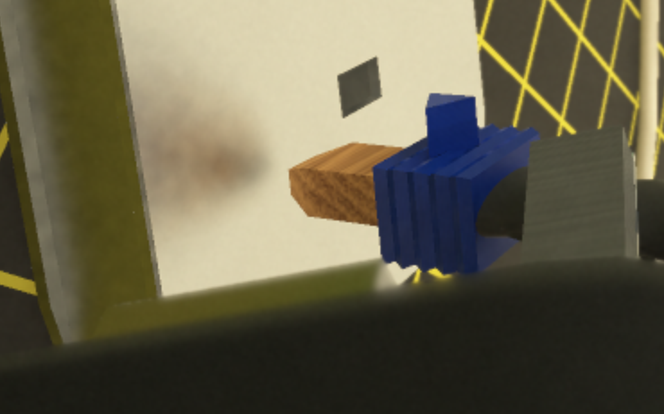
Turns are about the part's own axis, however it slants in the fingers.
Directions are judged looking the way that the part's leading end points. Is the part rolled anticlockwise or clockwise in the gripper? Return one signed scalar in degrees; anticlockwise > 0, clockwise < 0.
-26.8
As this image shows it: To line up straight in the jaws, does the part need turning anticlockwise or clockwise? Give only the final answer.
Anticlockwise
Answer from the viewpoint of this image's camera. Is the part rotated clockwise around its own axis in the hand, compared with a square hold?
Yes
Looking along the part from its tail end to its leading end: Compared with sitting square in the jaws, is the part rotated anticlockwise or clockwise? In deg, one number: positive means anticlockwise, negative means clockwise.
-26.8
